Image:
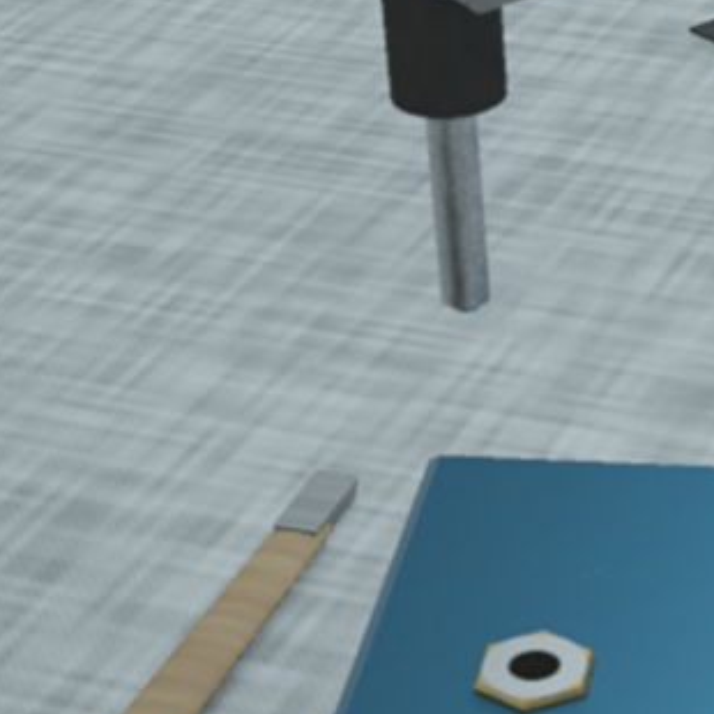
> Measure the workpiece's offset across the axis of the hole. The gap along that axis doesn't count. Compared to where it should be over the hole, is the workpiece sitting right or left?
left

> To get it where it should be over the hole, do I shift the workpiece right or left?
right

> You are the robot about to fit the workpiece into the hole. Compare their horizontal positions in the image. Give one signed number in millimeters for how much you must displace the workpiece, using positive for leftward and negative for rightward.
-3.2 mm

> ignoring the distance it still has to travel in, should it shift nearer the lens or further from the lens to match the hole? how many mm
nearer the lens, 9.5 mm

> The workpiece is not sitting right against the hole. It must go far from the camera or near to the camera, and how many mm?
Near to the camera, by 9.5 mm.
